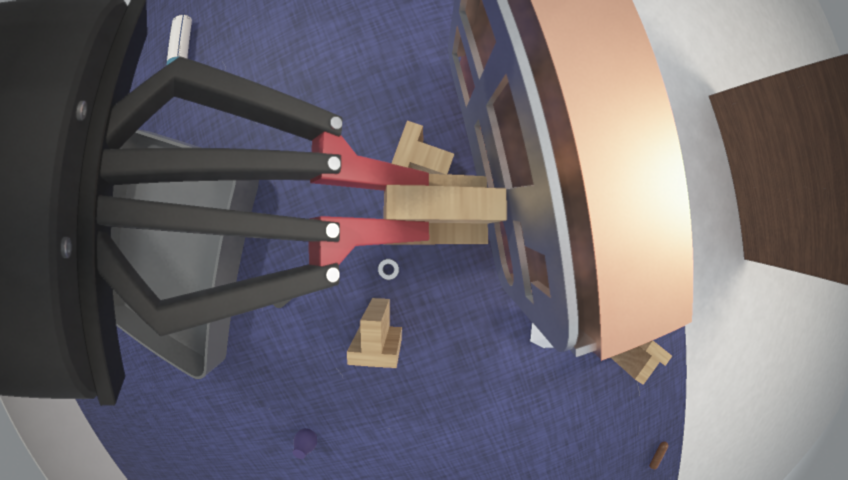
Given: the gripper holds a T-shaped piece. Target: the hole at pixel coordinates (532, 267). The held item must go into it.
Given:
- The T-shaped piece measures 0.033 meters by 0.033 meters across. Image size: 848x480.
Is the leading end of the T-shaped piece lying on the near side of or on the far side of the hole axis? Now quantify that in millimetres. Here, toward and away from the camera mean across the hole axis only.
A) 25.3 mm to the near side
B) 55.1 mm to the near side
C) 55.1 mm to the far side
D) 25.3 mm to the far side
D
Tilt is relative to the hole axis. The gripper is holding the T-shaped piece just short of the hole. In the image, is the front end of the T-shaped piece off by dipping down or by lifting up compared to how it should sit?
down
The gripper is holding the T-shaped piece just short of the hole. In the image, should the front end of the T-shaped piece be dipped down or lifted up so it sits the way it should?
up
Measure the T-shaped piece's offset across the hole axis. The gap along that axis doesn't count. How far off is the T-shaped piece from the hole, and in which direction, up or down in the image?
28.0 mm up
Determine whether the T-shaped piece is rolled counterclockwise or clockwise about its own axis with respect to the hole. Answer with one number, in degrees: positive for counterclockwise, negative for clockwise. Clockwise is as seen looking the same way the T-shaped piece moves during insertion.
6
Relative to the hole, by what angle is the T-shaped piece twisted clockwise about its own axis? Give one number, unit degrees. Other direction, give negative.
-6
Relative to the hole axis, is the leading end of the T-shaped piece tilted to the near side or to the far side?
Far side
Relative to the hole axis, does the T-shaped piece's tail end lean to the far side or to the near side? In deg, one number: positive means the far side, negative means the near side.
-12
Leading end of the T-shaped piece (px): (492, 208)
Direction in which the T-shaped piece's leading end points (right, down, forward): [0.99, 0.00, 0.16]
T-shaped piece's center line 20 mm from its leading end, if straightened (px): (450, 217)
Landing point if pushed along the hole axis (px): (503, 205)
